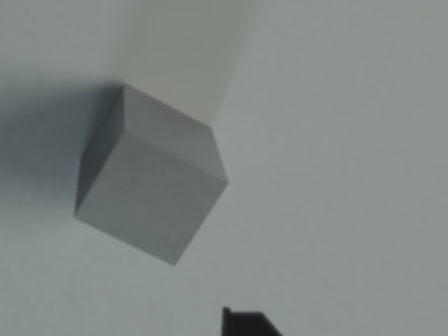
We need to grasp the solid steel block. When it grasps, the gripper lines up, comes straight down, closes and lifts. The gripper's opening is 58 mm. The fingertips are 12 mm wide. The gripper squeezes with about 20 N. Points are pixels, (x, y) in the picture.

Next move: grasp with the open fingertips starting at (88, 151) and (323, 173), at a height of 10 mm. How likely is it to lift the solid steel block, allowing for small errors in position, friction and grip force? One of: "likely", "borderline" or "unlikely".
borderline
